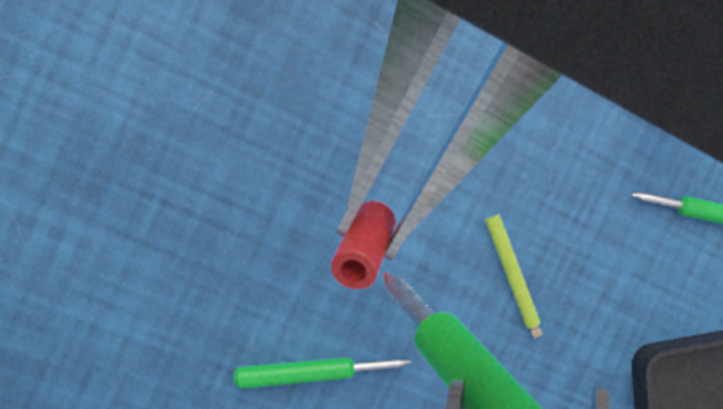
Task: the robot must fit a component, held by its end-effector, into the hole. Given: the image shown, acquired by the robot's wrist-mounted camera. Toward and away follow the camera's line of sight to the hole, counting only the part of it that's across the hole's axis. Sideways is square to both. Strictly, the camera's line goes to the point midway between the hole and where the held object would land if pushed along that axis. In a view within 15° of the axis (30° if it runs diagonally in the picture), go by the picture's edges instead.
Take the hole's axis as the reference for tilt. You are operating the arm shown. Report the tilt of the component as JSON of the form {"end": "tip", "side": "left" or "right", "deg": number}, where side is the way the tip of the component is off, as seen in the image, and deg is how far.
{"end": "tip", "side": "left", "deg": 27}
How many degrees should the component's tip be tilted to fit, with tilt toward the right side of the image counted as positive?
27°
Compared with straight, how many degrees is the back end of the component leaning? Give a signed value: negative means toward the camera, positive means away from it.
-18°
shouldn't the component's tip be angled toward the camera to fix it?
yes
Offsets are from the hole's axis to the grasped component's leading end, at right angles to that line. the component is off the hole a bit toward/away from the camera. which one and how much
toward, 5 mm
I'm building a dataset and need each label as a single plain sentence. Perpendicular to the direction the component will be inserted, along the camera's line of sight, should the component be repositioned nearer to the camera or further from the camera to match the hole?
It should be repositioned further from the camera.
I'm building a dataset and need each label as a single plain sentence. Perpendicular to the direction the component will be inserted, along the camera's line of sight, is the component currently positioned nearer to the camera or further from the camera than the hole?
It is positioned nearer to the camera.
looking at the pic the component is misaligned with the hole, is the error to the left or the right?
to the right
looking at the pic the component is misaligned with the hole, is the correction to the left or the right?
to the left
